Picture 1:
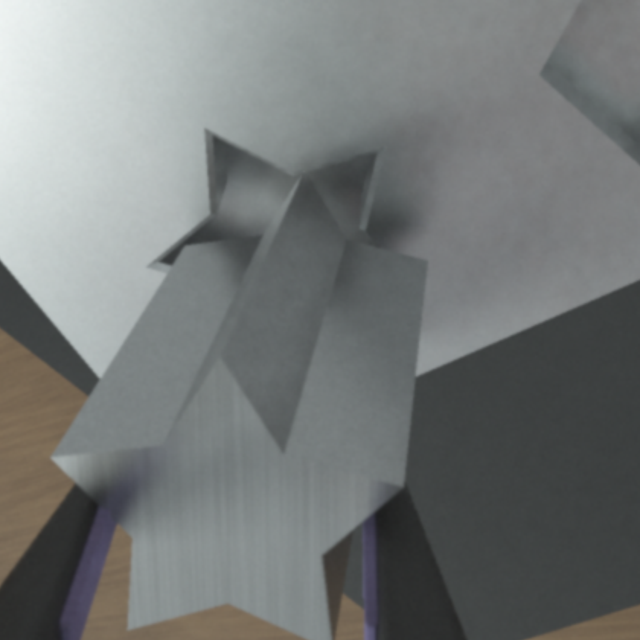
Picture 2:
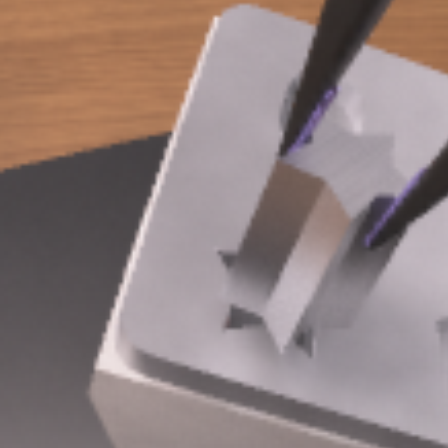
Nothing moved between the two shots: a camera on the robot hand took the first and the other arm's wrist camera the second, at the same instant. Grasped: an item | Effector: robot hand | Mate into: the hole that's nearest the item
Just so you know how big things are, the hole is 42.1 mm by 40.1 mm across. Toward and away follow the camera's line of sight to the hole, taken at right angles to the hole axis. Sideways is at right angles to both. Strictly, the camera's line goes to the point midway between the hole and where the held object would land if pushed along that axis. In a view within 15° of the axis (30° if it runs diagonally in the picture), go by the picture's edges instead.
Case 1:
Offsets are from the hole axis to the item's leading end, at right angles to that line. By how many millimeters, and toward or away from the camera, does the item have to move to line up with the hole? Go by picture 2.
5.6 mm away from the camera.
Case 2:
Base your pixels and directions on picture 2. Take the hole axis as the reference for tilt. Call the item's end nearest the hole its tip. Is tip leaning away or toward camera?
toward
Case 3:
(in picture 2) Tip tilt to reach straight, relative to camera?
8° away from the camera.
